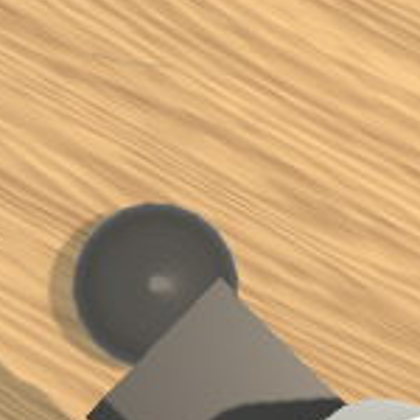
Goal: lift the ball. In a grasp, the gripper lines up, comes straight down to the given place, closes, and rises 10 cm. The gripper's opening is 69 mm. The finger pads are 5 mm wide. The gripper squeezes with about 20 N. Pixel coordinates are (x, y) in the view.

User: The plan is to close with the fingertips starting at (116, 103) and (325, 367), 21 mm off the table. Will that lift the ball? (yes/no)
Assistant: no
